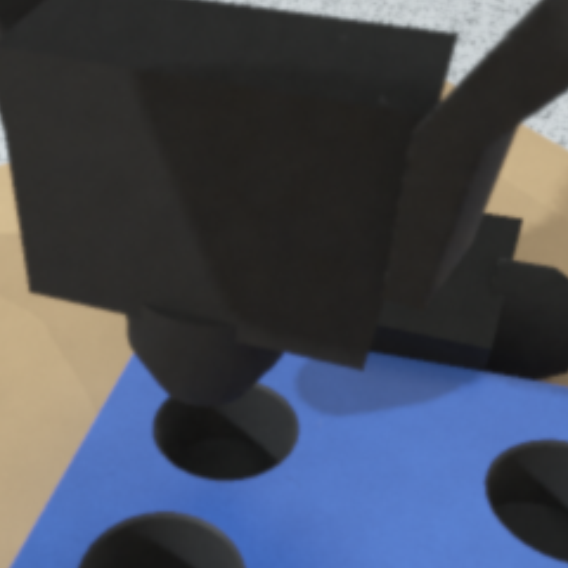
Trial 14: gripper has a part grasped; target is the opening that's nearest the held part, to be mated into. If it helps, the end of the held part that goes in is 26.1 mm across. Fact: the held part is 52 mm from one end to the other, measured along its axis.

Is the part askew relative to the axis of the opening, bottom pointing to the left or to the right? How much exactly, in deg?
left, 3.5°
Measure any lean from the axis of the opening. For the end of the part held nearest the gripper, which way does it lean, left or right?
right
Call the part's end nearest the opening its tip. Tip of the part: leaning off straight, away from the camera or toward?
Away
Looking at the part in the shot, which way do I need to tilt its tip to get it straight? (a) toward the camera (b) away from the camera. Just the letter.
a
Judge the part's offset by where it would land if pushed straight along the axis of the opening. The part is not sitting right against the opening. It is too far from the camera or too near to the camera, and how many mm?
Too near to the camera, by 5.7 mm.
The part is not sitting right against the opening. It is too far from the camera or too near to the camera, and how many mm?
Too near to the camera, by 5.7 mm.
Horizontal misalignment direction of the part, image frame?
left
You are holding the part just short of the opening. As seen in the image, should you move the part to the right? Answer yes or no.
Yes
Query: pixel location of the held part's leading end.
x=204, y=369
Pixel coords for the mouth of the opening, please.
x=225, y=425
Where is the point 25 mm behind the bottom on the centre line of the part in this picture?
x=213, y=242
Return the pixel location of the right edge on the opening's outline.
x=294, y=425
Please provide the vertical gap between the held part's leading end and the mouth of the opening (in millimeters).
19.2 mm
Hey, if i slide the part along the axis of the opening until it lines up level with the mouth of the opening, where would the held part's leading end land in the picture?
x=206, y=447
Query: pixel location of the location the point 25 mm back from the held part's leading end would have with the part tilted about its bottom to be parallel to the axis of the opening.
x=202, y=239
